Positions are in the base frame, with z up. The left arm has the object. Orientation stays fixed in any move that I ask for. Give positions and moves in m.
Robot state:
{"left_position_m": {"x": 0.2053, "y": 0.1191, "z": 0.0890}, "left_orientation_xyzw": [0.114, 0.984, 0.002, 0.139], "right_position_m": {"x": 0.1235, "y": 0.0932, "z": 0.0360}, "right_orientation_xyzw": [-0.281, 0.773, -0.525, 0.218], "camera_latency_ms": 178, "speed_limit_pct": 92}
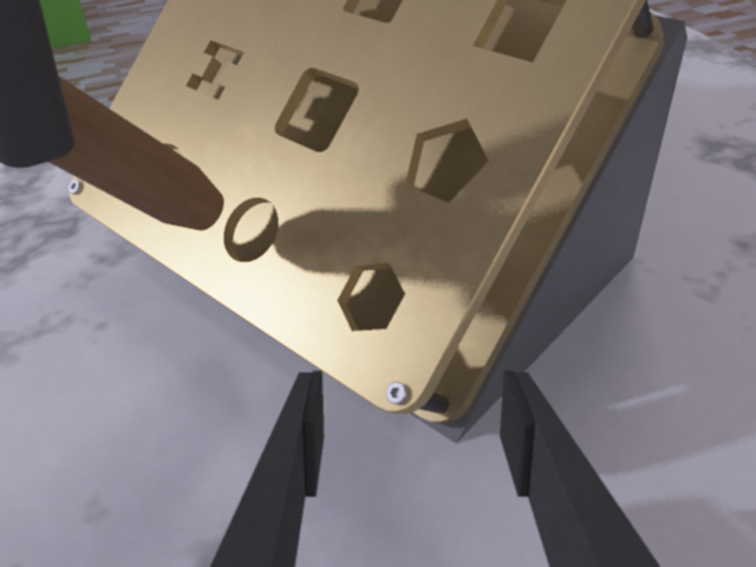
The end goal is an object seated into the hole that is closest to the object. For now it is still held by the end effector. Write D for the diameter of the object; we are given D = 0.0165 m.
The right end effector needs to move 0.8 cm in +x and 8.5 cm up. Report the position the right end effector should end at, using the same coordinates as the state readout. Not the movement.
{"x": 0.1315, "y": 0.0932, "z": 0.1210}
